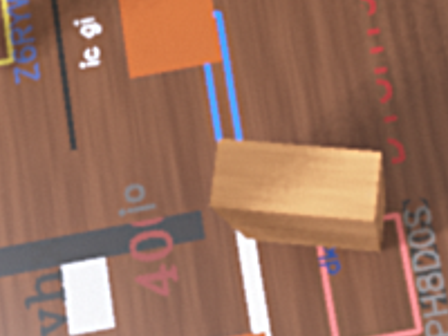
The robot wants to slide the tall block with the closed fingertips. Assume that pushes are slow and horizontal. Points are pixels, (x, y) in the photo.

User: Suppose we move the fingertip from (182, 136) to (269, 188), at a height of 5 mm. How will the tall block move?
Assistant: It slides along with almost no turn.
